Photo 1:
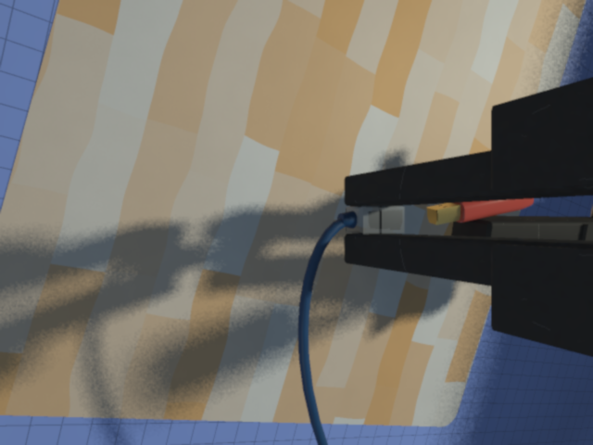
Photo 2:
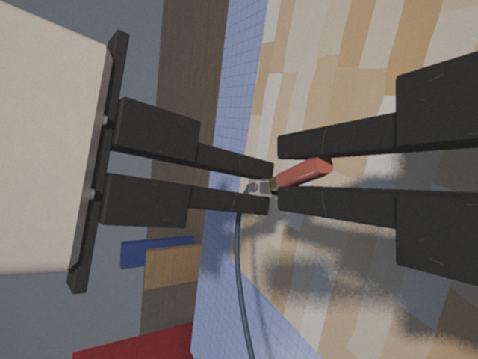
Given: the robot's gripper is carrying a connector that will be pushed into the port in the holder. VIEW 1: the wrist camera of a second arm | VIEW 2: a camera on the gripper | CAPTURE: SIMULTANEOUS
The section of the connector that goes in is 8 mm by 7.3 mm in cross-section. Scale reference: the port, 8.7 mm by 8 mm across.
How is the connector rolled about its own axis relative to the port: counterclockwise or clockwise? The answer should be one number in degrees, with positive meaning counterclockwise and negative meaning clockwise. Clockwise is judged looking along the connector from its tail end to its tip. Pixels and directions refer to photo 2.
9
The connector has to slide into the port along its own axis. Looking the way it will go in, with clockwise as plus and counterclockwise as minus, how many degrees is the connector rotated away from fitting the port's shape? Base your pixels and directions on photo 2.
-9°
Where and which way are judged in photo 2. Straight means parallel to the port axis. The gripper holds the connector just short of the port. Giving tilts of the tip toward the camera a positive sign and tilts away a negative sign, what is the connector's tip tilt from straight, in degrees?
-14°
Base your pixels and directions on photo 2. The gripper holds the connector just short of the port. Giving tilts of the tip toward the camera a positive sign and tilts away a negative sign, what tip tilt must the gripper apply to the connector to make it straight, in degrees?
+14°
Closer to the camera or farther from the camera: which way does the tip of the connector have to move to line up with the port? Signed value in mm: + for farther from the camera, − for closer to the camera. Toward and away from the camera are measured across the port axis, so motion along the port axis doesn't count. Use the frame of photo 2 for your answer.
10.8
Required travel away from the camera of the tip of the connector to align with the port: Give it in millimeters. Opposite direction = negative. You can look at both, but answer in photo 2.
10.8
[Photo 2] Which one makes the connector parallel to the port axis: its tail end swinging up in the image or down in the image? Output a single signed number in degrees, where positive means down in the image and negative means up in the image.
12
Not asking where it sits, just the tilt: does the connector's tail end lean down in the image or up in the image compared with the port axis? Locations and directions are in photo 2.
up
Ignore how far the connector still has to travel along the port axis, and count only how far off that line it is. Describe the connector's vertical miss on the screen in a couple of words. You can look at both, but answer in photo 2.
Too far up
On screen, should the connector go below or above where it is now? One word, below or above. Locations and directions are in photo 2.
below
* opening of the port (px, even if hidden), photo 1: (395, 219)
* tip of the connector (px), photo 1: (431, 216)
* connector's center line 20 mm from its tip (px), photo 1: (470, 208)
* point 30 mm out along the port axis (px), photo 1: (441, 220)
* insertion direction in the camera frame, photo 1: [-0.90, 0.00, -0.43]
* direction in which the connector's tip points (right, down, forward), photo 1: [-0.97, 0.19, -0.18]
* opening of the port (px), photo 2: (275, 188)
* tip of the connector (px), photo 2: (274, 184)
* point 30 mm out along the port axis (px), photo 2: (308, 191)
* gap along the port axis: 11.8 mm
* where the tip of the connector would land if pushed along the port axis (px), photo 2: (263, 184)
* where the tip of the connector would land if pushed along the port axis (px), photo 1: (412, 216)
